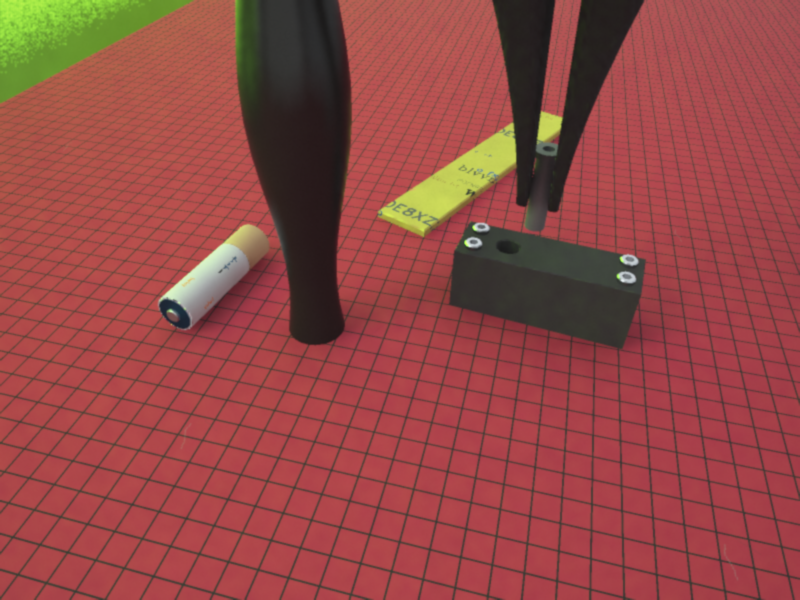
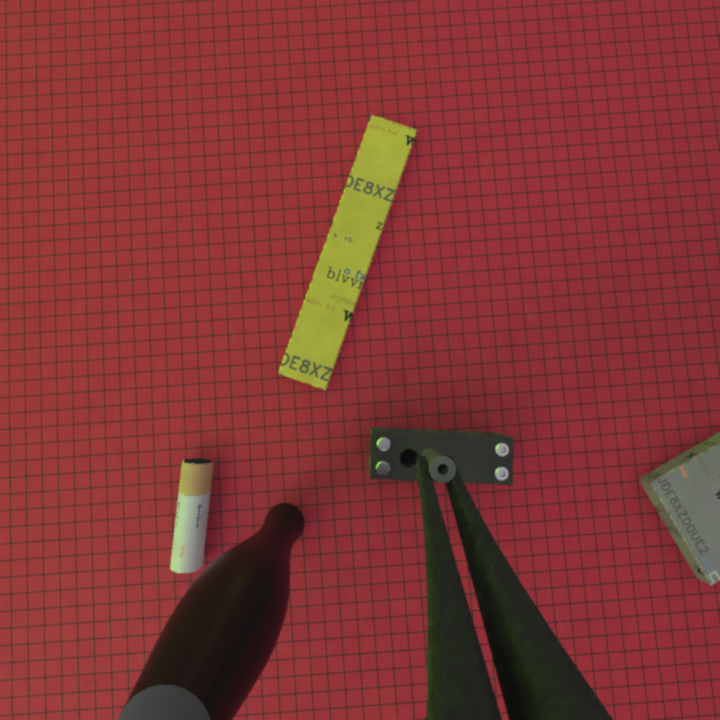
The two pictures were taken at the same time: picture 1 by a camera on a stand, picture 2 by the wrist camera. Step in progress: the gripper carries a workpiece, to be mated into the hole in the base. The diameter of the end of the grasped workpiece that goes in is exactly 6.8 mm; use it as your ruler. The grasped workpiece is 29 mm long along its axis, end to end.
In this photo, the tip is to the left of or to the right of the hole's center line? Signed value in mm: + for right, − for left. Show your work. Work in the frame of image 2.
Tip at (429, 456), hole at (409, 458)
Gap along the axis ≈ 8.9 mm
Pushed straight in, it lands at (426, 453)
Its miss has a component of 16.9 px right
Scale that way ≈ 2.26 px/mm
Offset = 16.9 / 2.26 = 7.5 mm
=> 7.5

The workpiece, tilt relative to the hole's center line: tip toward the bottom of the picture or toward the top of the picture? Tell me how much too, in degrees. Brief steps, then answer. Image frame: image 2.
Tip at (429, 456)
20 mm back along its center line: (438, 464)
If it were straight, that would be at (438, 464)
The difference has a component of 0.0 px toward the top of the picture
At about 2.72 px/mm, that's 0.0 / 2.72 = 0.0 mm
Its rear end leans asin(0.0 / 20) = 0° that way
=> 0°

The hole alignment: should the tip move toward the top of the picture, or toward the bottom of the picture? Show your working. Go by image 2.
Tip at (429, 456), hole at (409, 458)
Gap along the axis ≈ 8.9 mm
Pushed straight in, it lands at (426, 453)
Its miss has a component of 5.0 px toward the top of the picture
Scale that way ≈ 2.29 px/mm
Offset = 5.0 / 2.29 = 2.2 mm
=> Down
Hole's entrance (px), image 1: (508, 246)
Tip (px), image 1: (534, 226)
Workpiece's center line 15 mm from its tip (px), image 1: (541, 187)
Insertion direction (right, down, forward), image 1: [-0.02, 0.76, 0.64]
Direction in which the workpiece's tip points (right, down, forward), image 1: [-0.02, 0.76, 0.64]
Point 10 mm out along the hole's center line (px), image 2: (412, 462)
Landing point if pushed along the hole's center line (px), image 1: (530, 247)

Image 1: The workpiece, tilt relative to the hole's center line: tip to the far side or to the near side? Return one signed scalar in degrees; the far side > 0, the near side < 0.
0

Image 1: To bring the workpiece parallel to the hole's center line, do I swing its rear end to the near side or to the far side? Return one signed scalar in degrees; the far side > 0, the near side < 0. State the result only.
0
